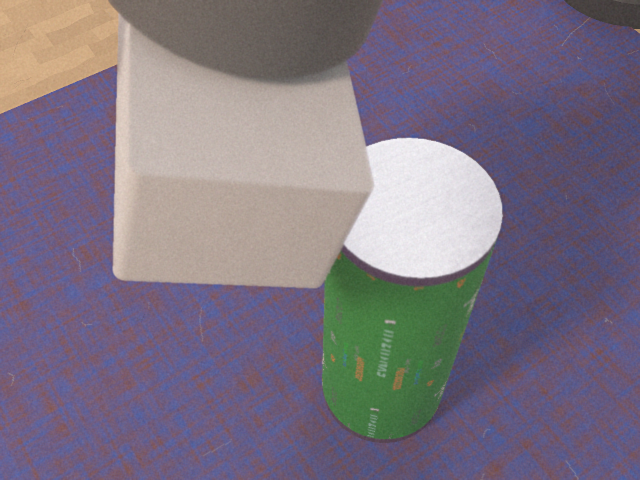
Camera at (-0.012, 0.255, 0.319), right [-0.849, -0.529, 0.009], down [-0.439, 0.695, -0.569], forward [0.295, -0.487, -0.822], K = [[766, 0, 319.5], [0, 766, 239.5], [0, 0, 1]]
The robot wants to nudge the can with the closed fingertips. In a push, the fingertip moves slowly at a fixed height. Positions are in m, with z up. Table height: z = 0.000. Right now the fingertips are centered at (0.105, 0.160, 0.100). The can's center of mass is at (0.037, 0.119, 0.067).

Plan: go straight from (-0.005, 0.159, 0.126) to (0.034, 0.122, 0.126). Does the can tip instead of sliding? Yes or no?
Yes
